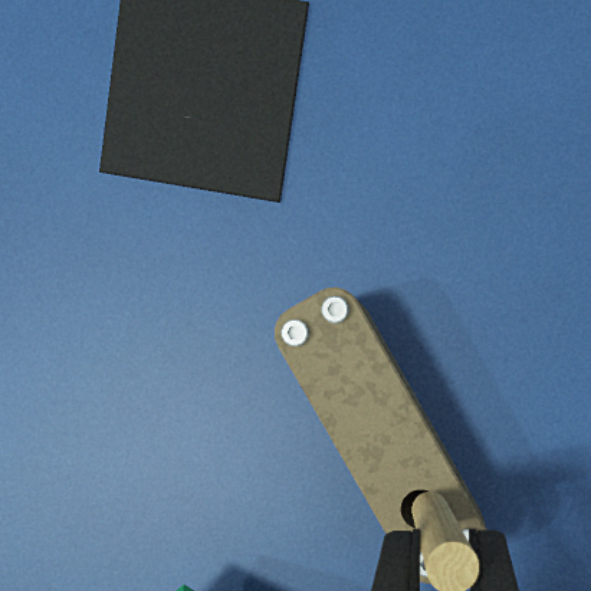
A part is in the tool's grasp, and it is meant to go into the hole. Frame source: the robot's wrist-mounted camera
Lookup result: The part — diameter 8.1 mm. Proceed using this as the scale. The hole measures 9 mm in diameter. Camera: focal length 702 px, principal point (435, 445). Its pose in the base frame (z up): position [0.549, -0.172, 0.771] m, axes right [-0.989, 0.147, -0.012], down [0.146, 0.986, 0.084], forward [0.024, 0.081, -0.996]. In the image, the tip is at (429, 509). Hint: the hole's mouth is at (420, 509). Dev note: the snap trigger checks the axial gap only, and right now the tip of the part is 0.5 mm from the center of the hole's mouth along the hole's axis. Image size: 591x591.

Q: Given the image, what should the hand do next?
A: Swing the part's tail end 5 degrees left, pivoting on its tip. Shift the part 2.1 mm left. Then guide it straight in.
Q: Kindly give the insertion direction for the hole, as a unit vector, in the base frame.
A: [0.00, 0.00, -1.00]
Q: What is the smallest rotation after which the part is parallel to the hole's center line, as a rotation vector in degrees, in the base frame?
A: [1, 5, 0]
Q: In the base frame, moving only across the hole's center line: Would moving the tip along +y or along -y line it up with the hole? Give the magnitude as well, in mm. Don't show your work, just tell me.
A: -y, 0.3 mm
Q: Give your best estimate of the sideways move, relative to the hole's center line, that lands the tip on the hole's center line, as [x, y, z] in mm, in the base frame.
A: [2.1, -0.3, 0.0]
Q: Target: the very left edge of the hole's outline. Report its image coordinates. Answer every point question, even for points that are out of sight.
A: (400, 509)
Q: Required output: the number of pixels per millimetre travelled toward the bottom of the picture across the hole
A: 4.4
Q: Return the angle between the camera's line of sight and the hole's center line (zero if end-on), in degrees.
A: 10 degrees
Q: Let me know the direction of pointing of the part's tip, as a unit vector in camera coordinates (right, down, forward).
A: [-0.08, -0.08, 0.99]
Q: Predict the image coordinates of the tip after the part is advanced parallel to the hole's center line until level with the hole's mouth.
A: (429, 509)
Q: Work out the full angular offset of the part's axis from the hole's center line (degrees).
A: 5 degrees
